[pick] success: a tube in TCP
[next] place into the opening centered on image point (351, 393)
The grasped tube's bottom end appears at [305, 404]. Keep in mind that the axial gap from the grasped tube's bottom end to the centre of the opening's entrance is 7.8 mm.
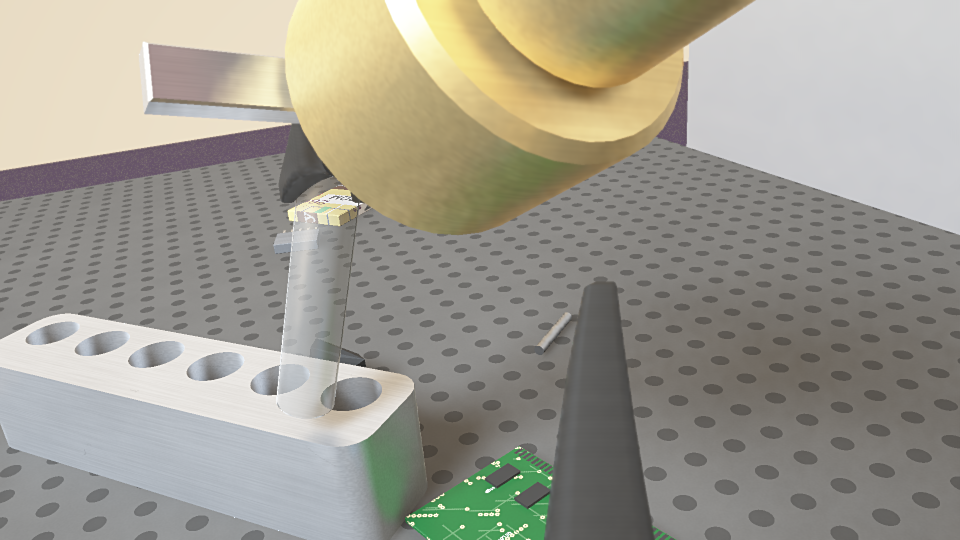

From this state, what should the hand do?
Tilt the tube's top 15° left, pivoting on its tip. Move the tube 1.39 cm right and 1.37 cm farther from the camera. Then push it straight in.
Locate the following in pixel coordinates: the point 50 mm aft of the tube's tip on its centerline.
[323, 243]
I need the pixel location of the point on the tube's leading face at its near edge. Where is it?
[306, 419]
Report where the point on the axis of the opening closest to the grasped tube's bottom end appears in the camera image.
[347, 372]
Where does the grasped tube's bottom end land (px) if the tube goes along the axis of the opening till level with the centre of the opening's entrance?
[309, 427]
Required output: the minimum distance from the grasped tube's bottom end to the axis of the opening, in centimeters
1.95 cm
